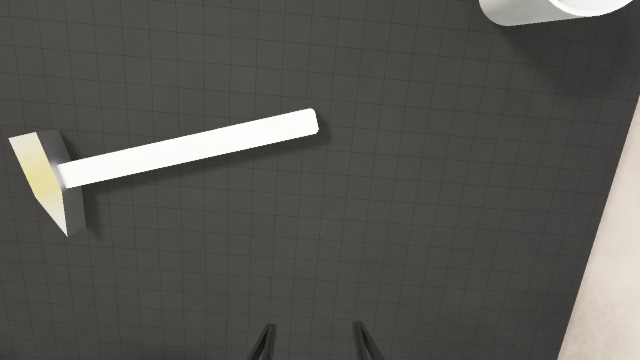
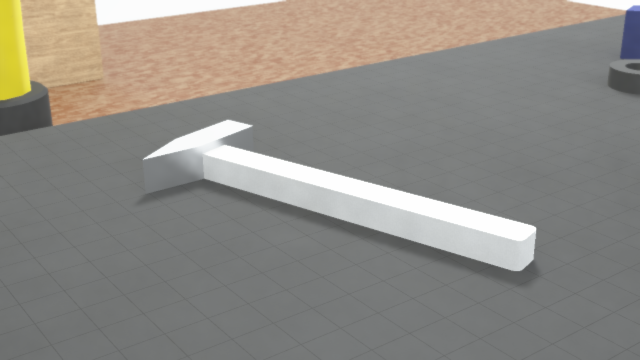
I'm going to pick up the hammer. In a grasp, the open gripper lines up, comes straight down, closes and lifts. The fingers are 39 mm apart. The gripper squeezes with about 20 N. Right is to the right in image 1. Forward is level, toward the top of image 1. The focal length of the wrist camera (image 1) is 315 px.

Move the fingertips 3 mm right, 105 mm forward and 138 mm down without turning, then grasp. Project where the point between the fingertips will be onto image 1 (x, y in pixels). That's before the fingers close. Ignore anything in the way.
(315, 112)

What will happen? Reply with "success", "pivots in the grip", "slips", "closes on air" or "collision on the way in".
closes on air

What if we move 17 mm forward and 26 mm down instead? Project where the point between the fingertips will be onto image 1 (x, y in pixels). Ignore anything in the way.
(314, 271)

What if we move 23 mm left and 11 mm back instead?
(270, 346)

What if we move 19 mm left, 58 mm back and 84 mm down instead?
(291, 317)
